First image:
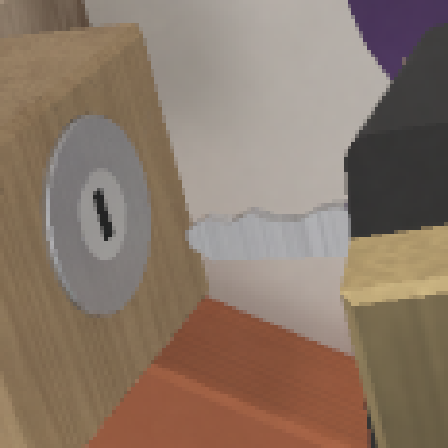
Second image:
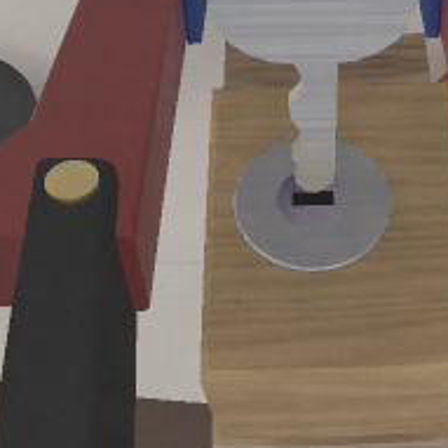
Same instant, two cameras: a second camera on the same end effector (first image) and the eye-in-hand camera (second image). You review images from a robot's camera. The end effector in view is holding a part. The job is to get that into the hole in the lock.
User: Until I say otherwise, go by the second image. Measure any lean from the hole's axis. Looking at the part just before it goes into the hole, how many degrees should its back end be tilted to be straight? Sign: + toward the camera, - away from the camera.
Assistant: +2°
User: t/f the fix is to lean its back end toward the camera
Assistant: true
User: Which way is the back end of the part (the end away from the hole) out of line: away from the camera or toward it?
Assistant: Away from the camera
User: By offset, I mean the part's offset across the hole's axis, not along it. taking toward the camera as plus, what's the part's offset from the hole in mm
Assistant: +8.1 mm
